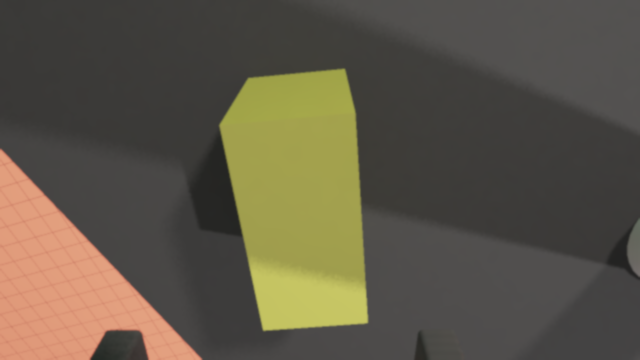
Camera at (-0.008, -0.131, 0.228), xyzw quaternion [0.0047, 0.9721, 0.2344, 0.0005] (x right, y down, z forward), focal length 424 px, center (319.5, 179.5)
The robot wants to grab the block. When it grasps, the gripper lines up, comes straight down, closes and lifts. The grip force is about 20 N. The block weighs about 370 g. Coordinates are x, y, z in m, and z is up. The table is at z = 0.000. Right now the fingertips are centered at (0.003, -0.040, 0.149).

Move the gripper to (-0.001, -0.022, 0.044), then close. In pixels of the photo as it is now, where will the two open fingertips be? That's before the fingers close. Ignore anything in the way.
(238, 205) and (377, 205)

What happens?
It's held firmly, and lifts cleanly.

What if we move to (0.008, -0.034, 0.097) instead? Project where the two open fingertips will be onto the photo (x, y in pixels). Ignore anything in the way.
(188, 248) and (373, 248)

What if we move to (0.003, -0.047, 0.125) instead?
(172, 270) and (400, 269)

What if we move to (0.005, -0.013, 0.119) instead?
(187, 334) and (384, 334)
